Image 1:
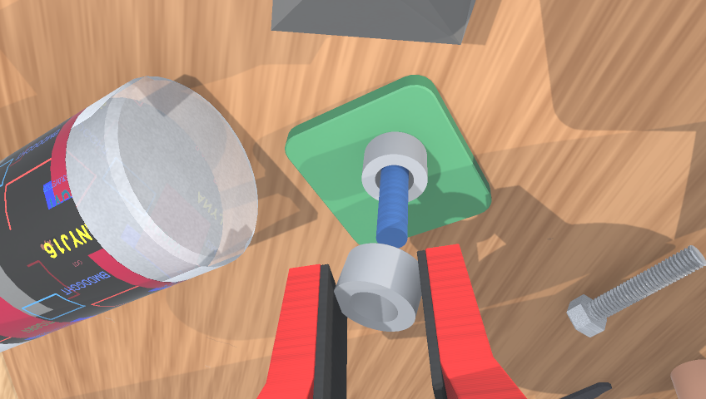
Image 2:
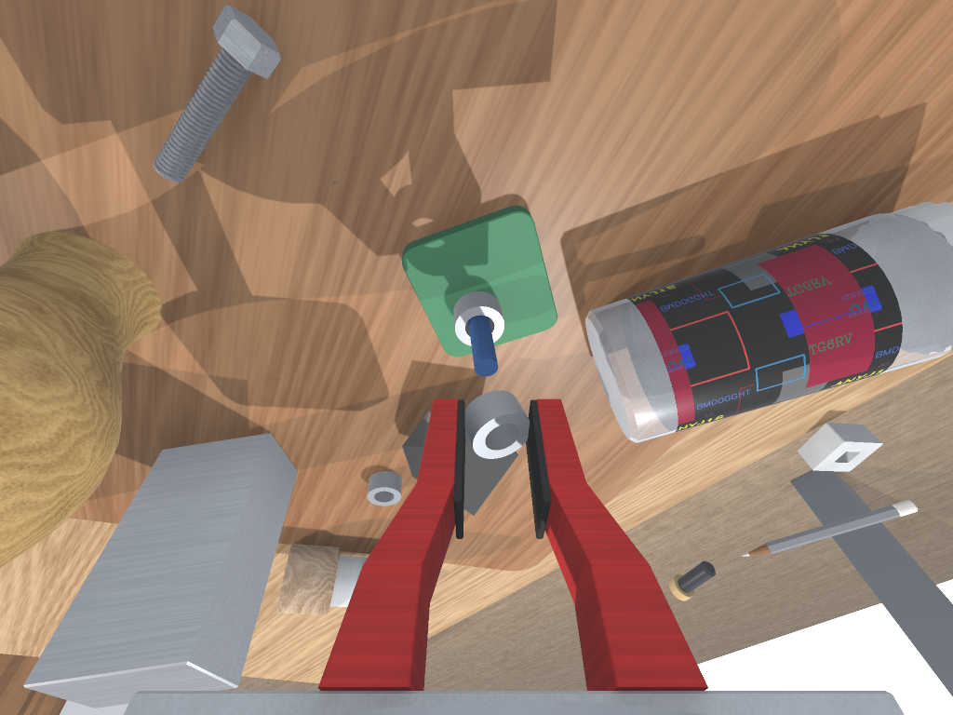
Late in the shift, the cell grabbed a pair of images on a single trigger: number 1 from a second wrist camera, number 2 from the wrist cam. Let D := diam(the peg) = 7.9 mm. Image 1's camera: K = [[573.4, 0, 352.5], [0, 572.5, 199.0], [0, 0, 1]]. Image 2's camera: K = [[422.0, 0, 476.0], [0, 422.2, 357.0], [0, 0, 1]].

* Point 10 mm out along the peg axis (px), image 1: [390, 269]
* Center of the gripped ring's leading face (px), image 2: [490, 412]
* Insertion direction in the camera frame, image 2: [-0.09, -0.64, 0.76]
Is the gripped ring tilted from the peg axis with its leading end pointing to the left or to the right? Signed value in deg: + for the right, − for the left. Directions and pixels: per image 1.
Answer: 13
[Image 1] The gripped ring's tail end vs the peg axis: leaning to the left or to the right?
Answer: Left
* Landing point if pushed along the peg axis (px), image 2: [485, 380]
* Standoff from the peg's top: 0.0146 m
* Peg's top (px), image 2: [486, 367]
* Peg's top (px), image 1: [391, 238]
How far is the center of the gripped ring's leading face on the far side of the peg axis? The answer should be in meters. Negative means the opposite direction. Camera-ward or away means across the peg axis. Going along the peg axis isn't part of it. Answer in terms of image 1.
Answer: -0.0054
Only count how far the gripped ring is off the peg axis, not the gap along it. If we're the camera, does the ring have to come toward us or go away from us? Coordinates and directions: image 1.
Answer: away from us
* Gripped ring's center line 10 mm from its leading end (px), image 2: [502, 435]
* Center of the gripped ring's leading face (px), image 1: [386, 268]
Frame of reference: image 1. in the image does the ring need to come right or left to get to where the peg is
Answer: right
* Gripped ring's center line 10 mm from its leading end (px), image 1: [374, 305]
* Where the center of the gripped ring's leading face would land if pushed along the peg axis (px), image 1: [388, 223]
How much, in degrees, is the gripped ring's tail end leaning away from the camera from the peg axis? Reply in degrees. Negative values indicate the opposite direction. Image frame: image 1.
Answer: 5
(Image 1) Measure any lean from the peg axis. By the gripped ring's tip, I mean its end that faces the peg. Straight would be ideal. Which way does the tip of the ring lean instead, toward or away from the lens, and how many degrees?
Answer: Toward the lens, 5°
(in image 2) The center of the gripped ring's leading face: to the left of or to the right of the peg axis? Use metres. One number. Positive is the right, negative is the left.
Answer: -0.0009
